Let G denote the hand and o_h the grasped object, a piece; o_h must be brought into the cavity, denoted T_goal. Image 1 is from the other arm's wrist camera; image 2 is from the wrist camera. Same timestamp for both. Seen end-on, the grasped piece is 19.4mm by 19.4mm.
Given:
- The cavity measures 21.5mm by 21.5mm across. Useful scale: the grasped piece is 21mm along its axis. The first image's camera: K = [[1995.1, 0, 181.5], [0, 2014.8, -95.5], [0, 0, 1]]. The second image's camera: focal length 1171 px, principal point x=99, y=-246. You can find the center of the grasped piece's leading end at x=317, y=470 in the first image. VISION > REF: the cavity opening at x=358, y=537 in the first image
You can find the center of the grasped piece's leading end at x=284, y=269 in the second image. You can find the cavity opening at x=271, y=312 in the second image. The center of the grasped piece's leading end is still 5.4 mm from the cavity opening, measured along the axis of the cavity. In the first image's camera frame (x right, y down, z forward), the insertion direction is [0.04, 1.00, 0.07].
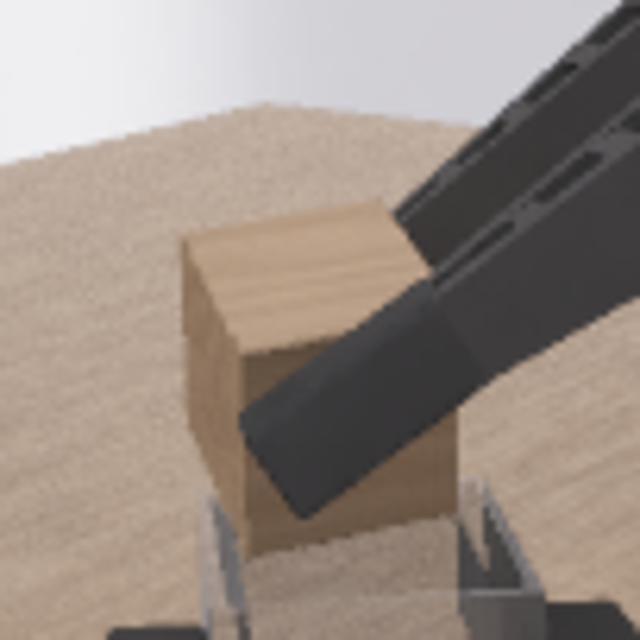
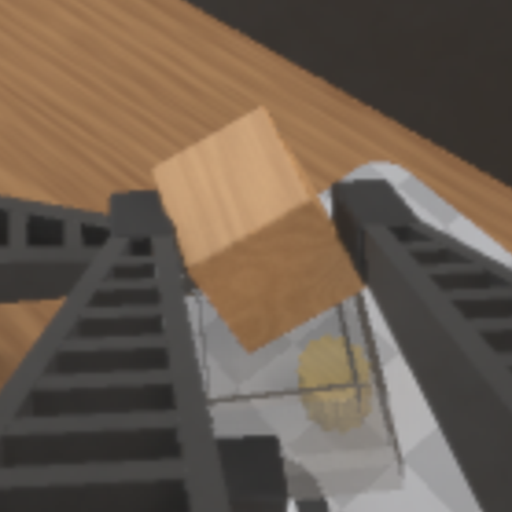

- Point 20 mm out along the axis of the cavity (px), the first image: x=350, y=317
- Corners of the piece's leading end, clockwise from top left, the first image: x=187, y=427, x=379, y=388, x=457, y=515, x=247, y=562
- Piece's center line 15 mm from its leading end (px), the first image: x=315, y=330
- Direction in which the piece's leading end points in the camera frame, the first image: [0.04, 0.92, 0.38]
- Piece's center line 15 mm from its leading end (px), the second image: x=244, y=209
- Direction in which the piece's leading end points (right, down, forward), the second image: [0.45, 0.77, 0.44]
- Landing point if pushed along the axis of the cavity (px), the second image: x=286, y=291
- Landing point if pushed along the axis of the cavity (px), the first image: x=319, y=527
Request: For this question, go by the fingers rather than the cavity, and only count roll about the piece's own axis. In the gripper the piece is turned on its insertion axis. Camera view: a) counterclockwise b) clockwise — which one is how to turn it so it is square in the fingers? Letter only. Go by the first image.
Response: b
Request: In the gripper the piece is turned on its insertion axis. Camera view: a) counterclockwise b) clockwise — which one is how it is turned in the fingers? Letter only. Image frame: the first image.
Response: a
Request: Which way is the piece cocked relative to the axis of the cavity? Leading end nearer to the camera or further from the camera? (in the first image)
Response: Further
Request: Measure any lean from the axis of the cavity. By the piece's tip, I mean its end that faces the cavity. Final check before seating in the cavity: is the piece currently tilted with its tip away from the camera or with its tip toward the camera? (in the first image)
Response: It is tilted with its tip 19° away from the camera.
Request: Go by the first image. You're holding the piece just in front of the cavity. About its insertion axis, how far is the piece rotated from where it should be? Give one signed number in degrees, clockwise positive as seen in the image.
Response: -12°
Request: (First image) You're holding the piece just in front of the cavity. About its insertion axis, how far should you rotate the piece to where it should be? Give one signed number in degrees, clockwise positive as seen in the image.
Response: +12°
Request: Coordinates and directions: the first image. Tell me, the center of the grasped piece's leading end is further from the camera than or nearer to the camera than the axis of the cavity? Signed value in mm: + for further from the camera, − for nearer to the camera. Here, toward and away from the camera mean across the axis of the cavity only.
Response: 2.5
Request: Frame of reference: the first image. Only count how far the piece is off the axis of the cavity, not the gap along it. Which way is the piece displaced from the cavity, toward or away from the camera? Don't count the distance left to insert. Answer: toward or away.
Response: away
